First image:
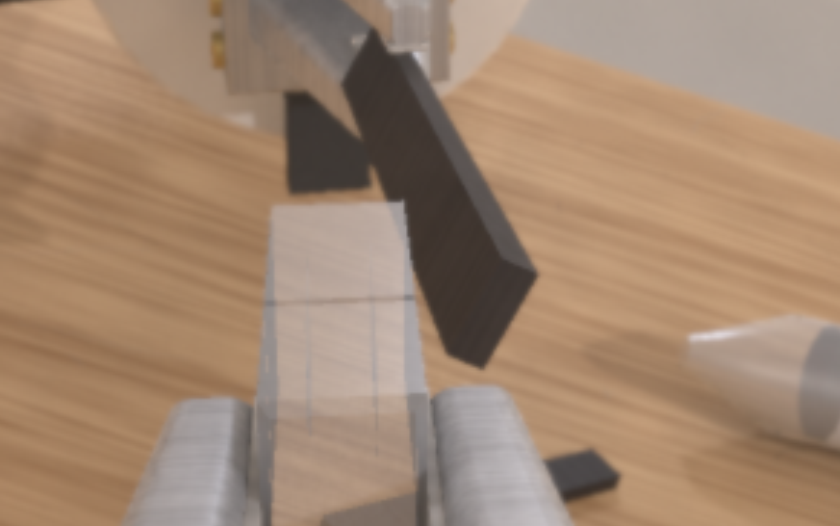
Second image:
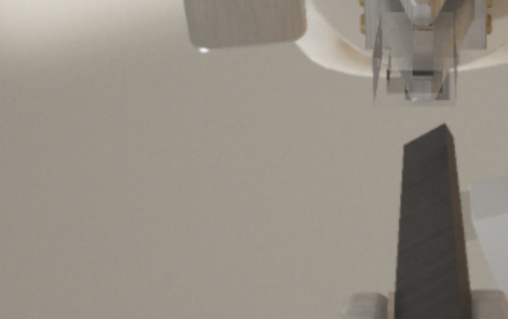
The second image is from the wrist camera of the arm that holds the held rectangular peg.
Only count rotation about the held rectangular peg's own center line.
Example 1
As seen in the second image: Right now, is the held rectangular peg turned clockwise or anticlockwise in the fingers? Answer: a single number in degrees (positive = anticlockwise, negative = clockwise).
29

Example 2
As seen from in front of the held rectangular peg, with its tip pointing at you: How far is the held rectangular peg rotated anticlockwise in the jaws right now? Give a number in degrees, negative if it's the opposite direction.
-29

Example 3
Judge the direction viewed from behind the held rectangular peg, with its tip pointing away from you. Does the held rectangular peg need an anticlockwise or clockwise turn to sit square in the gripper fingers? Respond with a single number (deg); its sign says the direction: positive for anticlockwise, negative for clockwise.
-29

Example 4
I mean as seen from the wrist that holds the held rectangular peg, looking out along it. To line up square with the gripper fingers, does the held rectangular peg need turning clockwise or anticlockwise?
Clockwise

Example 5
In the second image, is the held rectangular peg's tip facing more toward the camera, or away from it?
Away
